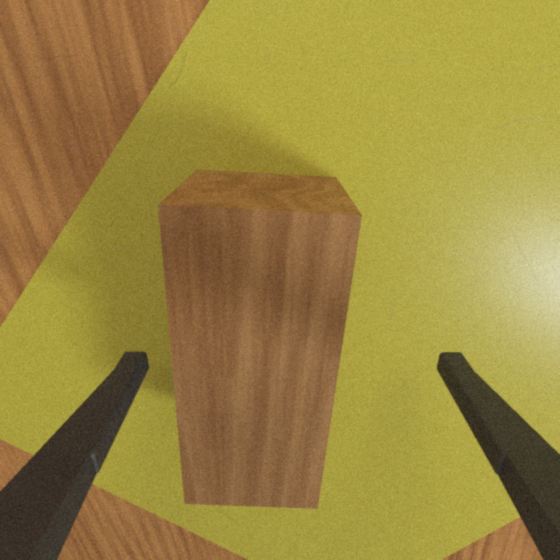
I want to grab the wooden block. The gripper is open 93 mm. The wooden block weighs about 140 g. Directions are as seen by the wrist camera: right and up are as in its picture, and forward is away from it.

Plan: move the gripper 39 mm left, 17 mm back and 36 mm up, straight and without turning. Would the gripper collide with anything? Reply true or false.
true
